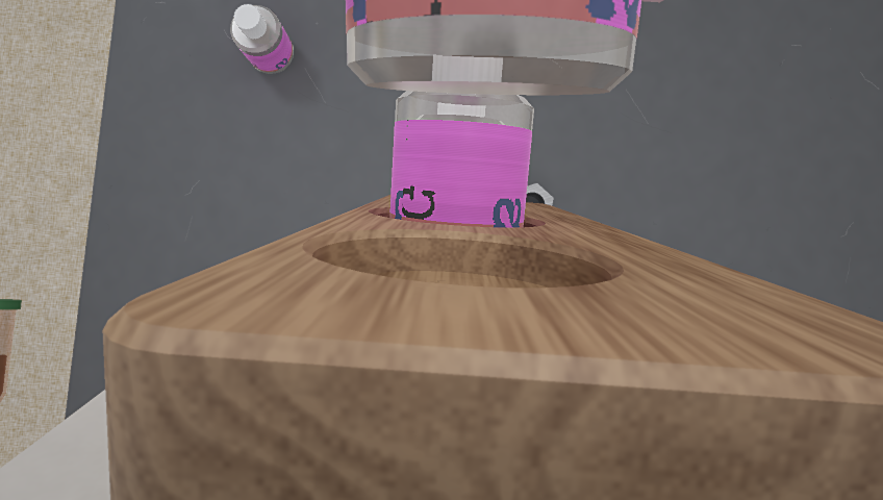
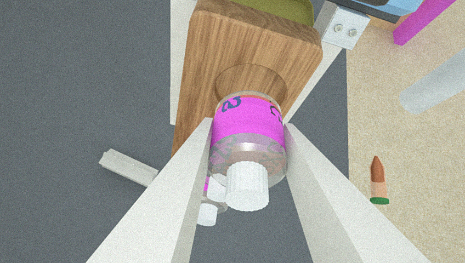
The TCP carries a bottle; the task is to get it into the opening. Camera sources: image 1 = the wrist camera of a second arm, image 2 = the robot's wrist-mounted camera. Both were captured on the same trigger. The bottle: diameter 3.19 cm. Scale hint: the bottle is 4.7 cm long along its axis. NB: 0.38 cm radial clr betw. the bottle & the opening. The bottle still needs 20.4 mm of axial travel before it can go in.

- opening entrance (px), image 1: (461, 250)
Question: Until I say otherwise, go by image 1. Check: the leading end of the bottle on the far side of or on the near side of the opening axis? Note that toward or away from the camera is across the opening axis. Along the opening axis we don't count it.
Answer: near side
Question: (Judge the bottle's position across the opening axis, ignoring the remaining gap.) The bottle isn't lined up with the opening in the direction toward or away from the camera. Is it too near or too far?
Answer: Too near
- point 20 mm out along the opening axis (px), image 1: (472, 99)
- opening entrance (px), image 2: (249, 94)
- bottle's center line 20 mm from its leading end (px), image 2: (247, 145)
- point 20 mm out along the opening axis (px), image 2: (246, 122)
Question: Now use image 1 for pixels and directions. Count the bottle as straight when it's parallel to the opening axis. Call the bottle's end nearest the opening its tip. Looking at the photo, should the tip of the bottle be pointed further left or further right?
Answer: It should be pointed further left.
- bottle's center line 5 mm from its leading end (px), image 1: (487, 43)
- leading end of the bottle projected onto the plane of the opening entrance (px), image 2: (250, 86)
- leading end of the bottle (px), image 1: (485, 89)
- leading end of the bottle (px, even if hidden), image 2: (247, 114)
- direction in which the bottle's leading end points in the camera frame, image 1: [-0.03, 0.96, 0.27]
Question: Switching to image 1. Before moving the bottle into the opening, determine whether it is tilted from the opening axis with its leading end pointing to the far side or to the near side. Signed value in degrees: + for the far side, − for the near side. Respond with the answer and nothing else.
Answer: 6.3
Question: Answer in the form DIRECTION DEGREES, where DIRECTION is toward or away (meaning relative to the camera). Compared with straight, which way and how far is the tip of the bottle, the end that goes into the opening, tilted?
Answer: away 6.3
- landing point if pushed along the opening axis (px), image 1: (472, 259)
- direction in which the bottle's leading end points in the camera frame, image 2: [0.05, -0.72, 0.69]
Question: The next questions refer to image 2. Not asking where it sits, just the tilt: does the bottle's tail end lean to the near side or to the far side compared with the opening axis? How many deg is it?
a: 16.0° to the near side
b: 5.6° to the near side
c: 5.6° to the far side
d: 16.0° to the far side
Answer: b
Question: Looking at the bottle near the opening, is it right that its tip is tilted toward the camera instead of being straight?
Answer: No
